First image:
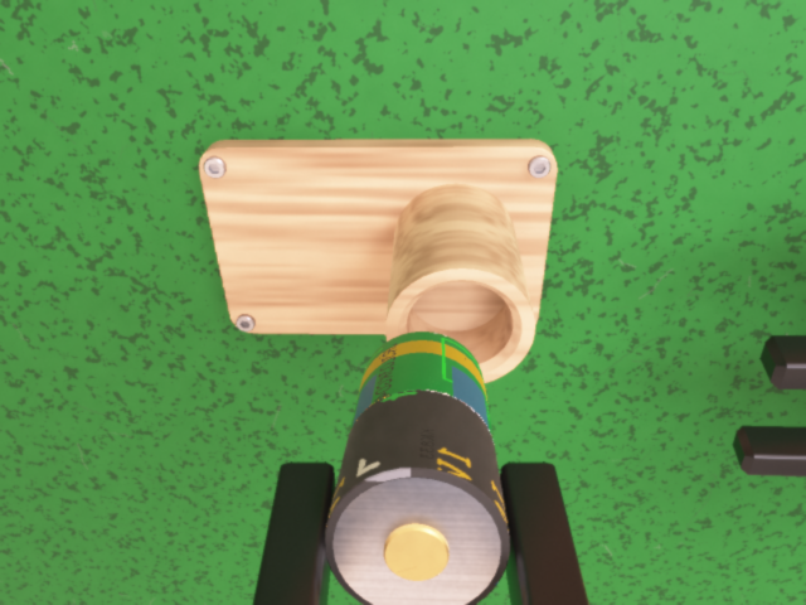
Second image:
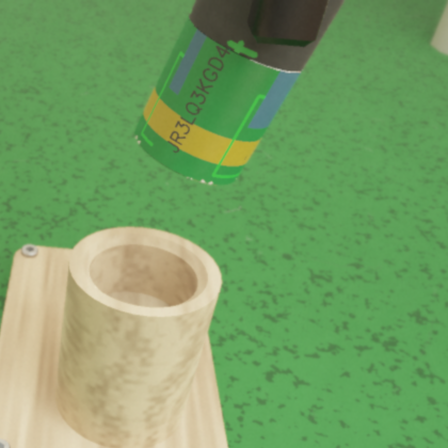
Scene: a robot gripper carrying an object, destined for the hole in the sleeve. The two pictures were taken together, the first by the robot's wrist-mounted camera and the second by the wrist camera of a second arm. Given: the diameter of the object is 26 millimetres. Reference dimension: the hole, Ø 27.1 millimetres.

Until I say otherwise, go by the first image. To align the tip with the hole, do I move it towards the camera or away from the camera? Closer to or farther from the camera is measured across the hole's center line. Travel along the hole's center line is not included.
Away

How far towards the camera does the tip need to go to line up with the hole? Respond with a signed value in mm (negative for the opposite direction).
-6

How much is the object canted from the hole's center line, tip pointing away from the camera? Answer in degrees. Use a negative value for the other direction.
16

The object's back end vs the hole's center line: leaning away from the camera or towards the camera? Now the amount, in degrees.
16° towards

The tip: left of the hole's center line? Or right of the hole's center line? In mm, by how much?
9 mm left
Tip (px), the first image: (422, 387)
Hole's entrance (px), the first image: (459, 331)
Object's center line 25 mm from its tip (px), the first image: (420, 451)
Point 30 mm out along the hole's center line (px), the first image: (465, 417)
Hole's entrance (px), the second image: (144, 268)
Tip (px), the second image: (185, 153)
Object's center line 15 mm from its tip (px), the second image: (217, 94)
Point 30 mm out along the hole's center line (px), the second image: (166, 156)
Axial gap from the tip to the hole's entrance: 27 mm
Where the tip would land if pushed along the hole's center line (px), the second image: (164, 249)
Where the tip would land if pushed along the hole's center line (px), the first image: (424, 313)

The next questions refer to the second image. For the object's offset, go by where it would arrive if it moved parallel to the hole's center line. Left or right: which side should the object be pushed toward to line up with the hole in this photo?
left

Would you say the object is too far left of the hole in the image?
No
